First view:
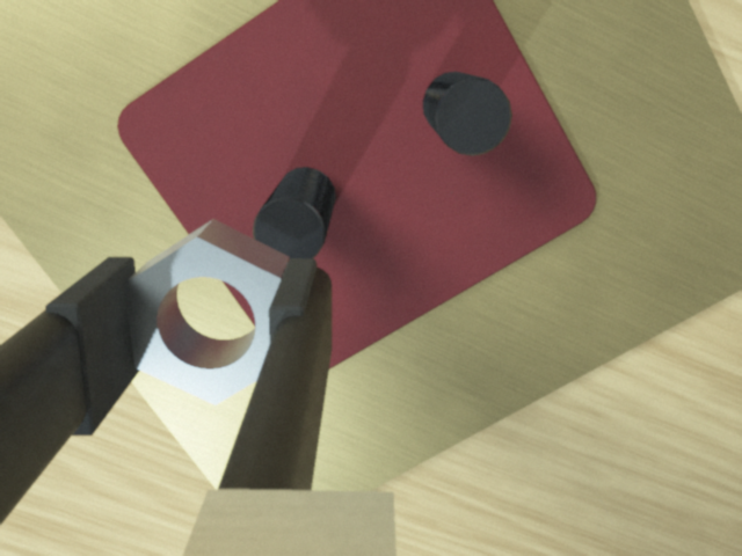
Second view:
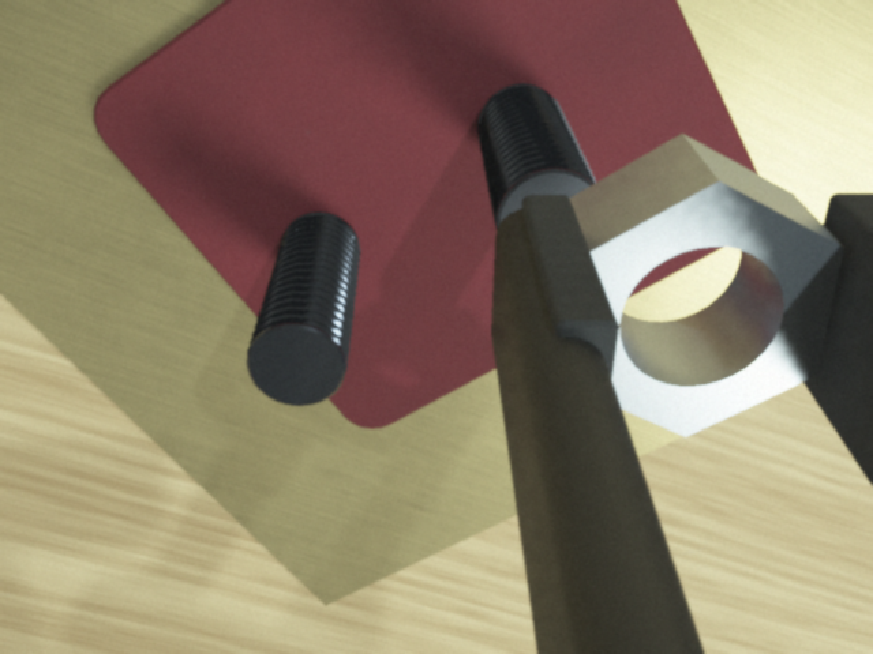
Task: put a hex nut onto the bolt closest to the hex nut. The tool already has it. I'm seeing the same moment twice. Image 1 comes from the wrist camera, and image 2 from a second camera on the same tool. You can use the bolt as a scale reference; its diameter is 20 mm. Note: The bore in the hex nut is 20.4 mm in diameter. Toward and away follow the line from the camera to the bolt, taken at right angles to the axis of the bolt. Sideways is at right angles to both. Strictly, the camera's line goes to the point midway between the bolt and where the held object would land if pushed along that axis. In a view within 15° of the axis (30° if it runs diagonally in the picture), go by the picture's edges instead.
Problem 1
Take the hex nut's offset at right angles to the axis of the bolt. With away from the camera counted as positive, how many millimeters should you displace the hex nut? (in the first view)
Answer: -12.8 mm

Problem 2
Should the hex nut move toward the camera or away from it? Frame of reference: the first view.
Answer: toward

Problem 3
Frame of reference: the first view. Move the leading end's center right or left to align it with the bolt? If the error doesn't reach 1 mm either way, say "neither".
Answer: right

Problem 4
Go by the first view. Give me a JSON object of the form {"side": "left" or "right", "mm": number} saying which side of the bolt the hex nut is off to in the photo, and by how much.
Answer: {"side": "left", "mm": 6.5}
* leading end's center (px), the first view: [222, 297]
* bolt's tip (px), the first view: [288, 233]
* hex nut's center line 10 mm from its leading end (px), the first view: [213, 312]
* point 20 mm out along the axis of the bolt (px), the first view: [279, 252]
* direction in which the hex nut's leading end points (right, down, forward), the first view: [0.00, -0.30, 0.95]
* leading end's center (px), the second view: [668, 259]
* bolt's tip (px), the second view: [551, 221]
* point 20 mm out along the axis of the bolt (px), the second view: [568, 274]
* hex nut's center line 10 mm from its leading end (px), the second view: [686, 293]
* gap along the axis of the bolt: 30.8 mm
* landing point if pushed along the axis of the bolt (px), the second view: [623, 179]
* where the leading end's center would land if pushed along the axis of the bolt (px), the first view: [244, 261]

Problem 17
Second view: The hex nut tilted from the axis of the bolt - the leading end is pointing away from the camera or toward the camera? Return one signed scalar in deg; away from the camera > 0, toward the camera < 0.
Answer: 0
